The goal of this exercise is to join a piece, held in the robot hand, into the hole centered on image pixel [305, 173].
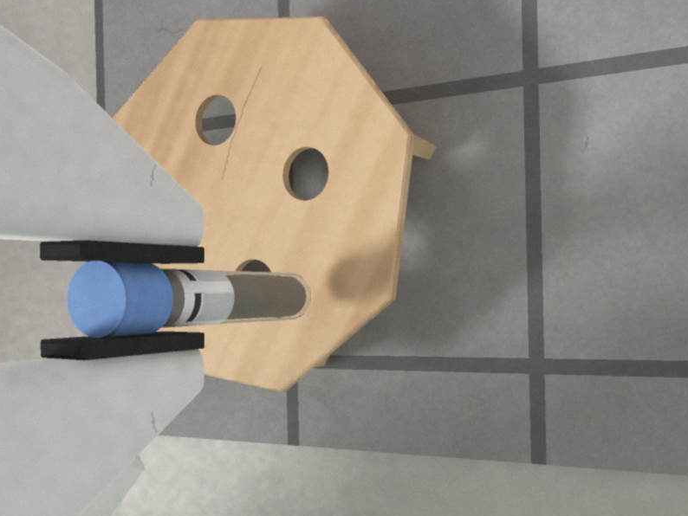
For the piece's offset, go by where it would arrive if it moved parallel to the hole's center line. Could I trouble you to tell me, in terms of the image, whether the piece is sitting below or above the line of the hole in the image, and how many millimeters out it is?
Below, 23 mm
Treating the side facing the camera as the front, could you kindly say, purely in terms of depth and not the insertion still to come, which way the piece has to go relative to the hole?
Toward the back
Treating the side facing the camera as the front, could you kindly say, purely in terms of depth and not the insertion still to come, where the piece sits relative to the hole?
In front of it
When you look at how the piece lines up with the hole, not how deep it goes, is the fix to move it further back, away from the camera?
Yes
